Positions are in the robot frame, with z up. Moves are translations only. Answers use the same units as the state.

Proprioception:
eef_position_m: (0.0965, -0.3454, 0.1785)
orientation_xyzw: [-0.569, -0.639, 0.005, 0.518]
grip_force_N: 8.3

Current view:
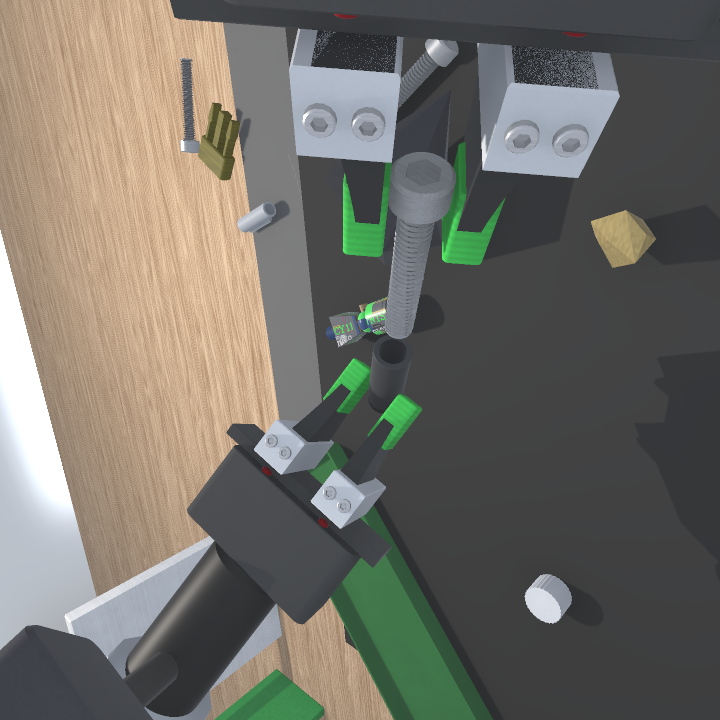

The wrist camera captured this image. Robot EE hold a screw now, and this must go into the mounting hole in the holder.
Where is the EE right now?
(0.0965, -0.3454, 0.1785)

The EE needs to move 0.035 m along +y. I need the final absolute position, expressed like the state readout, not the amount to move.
(0.0965, -0.3104, 0.1785)
